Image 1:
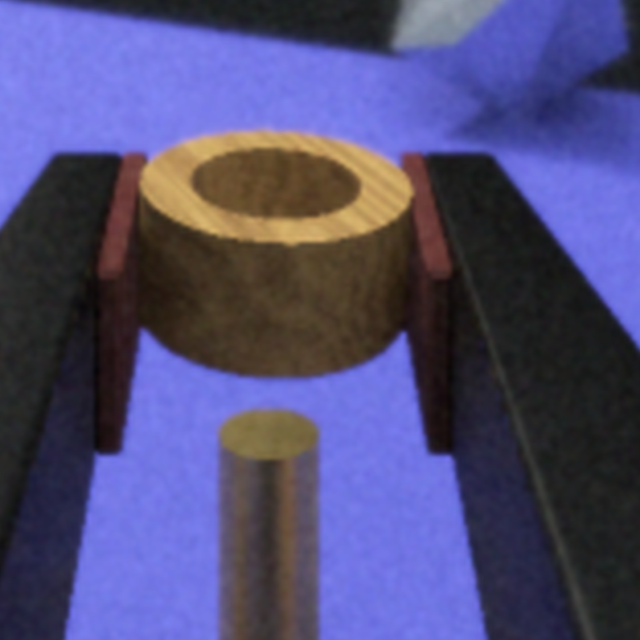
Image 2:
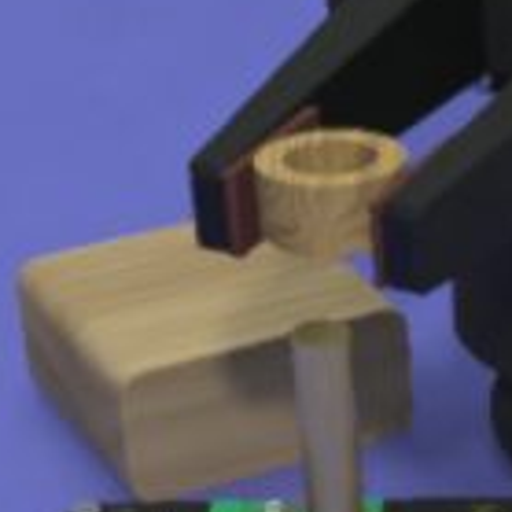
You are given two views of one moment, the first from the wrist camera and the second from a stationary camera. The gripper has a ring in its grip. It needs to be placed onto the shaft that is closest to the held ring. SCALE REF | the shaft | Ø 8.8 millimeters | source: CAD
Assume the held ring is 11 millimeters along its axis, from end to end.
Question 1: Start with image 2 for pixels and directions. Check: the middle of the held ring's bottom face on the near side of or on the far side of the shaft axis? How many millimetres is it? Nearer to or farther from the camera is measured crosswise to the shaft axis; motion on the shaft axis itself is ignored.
far side, 6 mm

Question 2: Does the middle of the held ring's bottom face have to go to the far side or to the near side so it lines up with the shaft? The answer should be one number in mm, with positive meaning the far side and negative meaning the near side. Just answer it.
-6

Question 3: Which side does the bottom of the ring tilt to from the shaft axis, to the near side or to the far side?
near side

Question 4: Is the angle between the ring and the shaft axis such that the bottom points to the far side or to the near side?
near side

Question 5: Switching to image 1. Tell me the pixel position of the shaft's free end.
[269, 432]

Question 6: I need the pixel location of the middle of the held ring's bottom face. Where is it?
[270, 310]

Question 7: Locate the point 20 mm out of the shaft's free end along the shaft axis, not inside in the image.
[269, 199]

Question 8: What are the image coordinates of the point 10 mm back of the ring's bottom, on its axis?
[275, 190]

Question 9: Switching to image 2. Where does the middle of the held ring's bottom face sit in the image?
[336, 228]

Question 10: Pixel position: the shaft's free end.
[320, 333]

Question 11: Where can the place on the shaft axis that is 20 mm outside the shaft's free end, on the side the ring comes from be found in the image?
[310, 206]

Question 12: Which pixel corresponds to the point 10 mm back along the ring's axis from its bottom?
[330, 162]

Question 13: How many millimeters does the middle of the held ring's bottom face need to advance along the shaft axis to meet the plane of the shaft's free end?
14 mm

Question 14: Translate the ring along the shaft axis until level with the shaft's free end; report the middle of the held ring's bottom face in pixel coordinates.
[342, 312]

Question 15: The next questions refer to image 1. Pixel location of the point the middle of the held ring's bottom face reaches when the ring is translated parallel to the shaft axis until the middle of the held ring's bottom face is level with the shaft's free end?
[270, 476]
